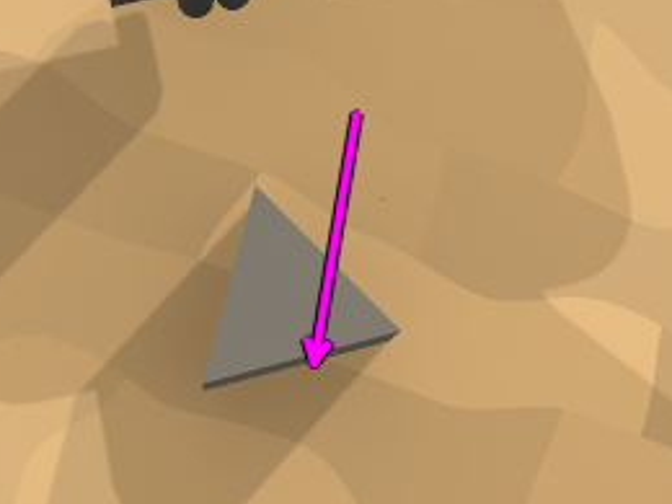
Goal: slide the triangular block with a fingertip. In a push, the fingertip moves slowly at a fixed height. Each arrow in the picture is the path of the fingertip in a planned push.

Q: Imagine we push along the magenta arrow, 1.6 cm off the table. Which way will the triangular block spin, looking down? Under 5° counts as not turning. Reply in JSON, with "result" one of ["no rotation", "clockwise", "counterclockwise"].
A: {"result": "clockwise"}
